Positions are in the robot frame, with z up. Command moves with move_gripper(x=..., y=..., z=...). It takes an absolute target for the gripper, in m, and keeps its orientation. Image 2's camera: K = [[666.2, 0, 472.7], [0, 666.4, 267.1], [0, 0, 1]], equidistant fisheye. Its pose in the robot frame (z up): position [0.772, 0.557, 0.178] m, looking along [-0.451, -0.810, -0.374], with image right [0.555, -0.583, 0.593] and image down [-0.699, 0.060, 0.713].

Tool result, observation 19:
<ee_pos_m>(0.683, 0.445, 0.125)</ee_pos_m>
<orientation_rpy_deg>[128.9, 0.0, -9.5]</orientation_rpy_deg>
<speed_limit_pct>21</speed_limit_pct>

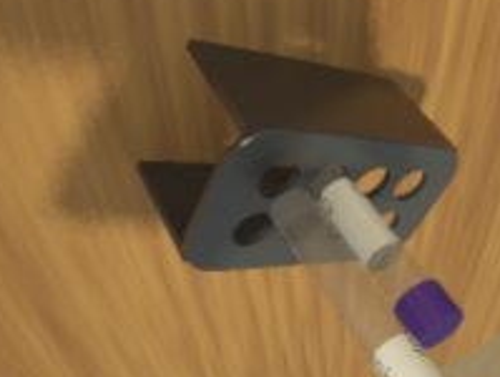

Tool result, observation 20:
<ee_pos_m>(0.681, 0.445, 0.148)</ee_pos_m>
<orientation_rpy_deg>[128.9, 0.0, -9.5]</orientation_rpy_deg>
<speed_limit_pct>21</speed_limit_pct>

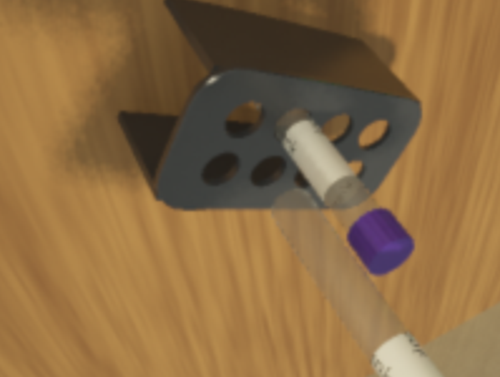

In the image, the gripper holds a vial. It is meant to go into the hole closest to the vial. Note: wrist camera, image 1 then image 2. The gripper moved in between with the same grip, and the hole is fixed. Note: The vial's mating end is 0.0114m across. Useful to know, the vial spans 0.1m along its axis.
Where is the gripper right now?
(0.681, 0.445, 0.148)
